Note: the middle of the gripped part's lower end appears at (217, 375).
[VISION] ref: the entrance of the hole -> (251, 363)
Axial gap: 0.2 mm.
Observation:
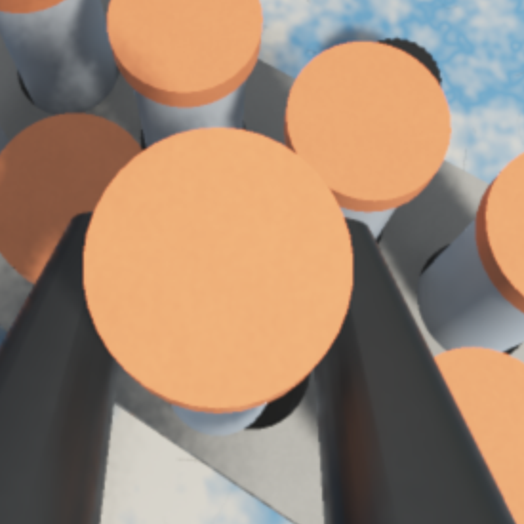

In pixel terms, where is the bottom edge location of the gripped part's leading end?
(218, 429)

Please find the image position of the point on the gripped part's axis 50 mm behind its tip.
(217, 339)

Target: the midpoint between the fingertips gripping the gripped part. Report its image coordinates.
(219, 236)

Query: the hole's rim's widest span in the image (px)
129 px

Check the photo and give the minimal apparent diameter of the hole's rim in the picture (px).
118 px

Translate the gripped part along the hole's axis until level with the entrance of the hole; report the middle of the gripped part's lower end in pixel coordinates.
(217, 375)

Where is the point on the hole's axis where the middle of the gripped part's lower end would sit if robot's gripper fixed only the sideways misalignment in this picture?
(251, 363)

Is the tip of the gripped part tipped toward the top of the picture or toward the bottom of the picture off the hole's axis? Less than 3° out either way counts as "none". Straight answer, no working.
none

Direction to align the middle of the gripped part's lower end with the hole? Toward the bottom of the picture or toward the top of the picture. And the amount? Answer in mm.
Up, 1.9 mm

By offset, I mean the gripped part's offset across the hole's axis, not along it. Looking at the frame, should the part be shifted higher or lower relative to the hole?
Higher

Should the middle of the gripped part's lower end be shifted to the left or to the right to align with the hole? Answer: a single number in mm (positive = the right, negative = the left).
5.9

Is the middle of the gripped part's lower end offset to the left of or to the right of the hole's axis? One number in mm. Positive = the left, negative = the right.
5.9

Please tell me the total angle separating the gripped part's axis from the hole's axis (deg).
0°
